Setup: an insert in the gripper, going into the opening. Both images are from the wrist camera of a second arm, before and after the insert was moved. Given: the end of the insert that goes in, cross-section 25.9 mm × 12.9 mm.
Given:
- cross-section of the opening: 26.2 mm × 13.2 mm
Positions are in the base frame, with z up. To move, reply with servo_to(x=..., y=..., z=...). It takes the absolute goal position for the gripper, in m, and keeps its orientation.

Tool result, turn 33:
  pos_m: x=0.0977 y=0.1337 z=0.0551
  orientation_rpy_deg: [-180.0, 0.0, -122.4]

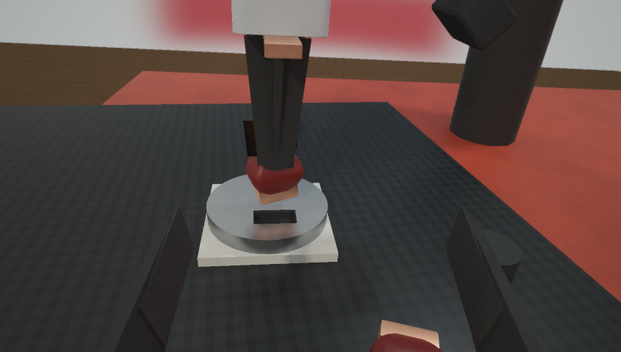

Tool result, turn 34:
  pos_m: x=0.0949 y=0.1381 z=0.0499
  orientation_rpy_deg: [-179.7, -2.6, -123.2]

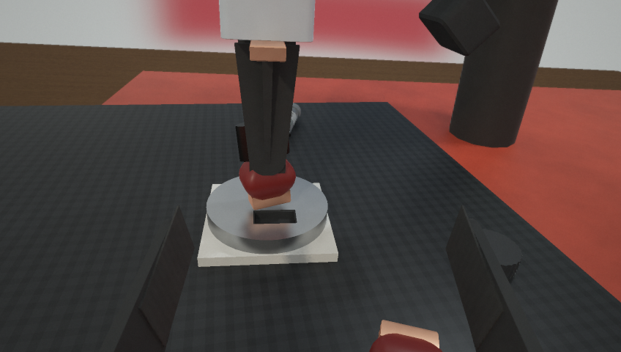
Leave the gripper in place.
servo_to(x=0.0949, y=0.1381, z=0.0499)

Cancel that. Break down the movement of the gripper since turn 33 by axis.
x=-0.0028 y=0.0044 z=-0.0052
